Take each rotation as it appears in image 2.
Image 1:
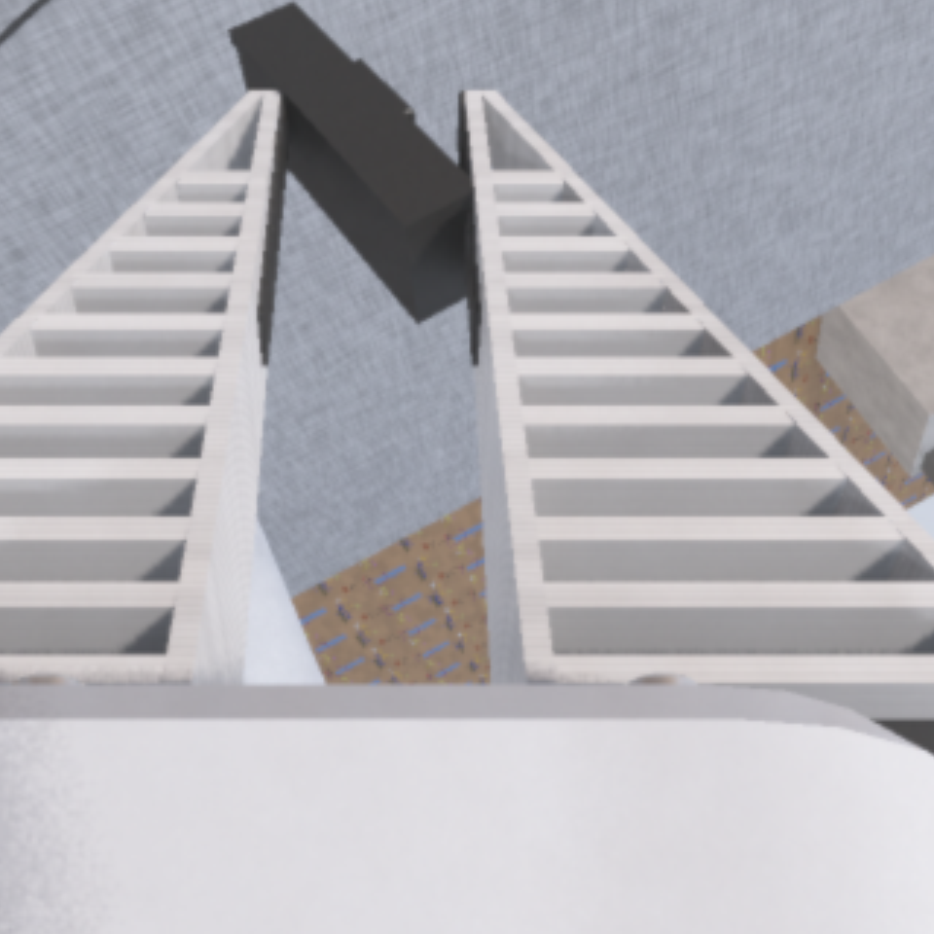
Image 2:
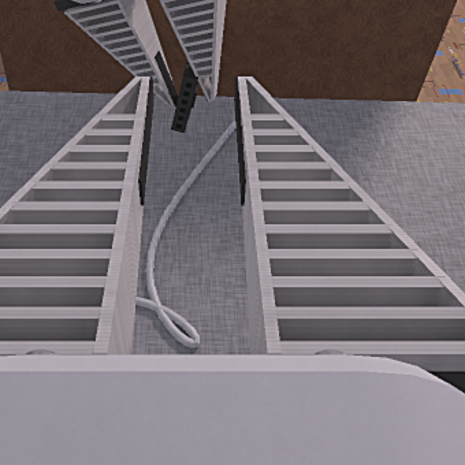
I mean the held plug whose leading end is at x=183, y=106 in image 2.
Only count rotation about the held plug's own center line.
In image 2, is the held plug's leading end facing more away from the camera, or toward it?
Toward
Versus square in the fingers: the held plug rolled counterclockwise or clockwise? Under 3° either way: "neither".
Clockwise
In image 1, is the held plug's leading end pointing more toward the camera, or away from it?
Away
